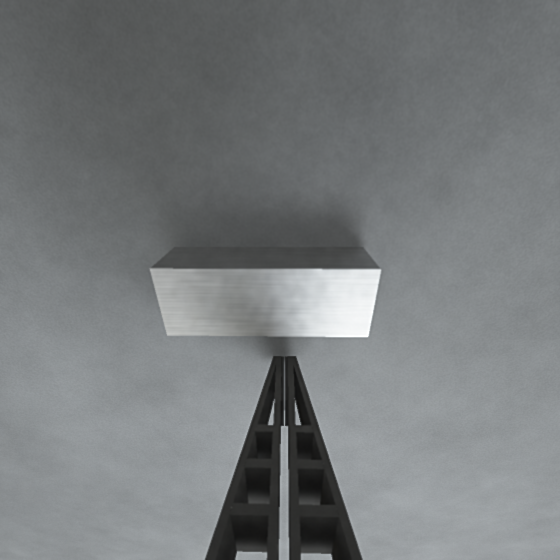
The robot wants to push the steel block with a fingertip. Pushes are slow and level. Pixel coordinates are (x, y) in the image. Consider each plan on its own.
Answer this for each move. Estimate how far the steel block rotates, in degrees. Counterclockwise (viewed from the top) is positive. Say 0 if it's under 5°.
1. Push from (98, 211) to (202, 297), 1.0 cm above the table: 19
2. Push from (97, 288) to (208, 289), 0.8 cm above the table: 0
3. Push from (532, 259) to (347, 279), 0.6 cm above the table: 0
